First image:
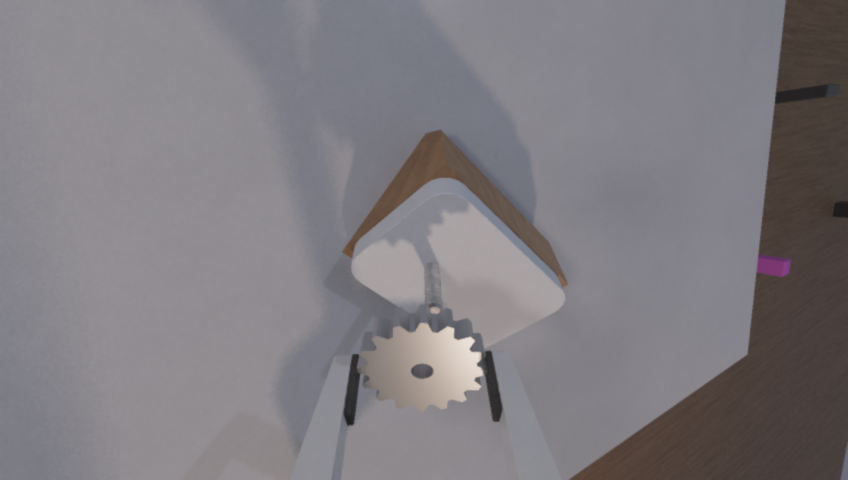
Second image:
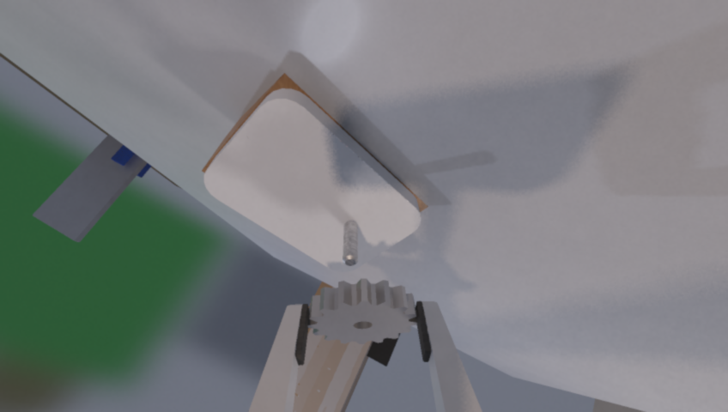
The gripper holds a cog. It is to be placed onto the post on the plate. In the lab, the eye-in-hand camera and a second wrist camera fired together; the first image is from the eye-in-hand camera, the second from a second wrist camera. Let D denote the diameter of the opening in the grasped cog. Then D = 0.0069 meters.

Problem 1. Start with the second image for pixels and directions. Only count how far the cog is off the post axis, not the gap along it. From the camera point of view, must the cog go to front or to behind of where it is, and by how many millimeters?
To front, 2.5 mm
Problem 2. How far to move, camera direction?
2.5 mm toward the camera.
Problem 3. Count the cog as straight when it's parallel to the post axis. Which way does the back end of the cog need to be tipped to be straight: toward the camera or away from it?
The back end needs to be tipped toward the camera.
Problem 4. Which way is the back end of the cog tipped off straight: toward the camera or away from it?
The back end is tipped away from the camera.
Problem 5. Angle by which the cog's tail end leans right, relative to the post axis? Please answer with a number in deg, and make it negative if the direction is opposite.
1.1
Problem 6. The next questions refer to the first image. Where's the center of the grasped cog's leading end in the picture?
(422, 351)
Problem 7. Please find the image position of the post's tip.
(434, 310)
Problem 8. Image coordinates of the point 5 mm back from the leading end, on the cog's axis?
(422, 364)
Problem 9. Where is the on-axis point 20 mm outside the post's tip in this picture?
(436, 360)
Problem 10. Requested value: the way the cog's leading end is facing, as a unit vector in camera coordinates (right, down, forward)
[0.00, -0.51, 0.86]
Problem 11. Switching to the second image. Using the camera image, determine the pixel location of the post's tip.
(350, 262)
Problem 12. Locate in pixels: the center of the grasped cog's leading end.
(362, 304)
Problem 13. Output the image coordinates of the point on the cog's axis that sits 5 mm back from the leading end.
(362, 317)
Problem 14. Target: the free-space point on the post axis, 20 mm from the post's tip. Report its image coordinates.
(349, 304)
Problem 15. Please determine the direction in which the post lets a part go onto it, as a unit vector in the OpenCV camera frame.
[-0.02, -0.63, 0.78]
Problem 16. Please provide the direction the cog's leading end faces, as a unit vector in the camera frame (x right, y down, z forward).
[-0.04, -0.74, 0.67]
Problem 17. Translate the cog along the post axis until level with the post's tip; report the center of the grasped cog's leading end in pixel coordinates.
(361, 266)
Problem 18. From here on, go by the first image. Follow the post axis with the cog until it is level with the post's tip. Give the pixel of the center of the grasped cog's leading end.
(421, 306)
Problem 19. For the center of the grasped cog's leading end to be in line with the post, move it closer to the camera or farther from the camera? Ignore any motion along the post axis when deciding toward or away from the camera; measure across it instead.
Farther
